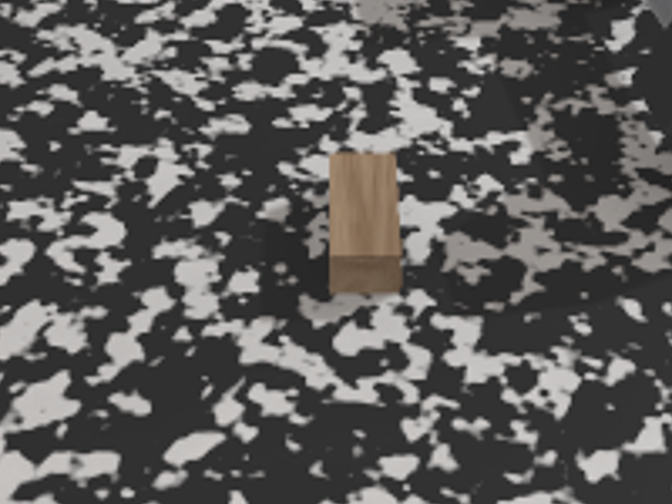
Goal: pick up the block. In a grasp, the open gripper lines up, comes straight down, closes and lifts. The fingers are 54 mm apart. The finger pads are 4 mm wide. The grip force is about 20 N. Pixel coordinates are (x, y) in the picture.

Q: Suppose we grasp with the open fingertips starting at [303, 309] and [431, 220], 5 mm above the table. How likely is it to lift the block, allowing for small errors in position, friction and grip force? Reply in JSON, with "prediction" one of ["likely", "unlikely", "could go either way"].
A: {"prediction": "unlikely"}
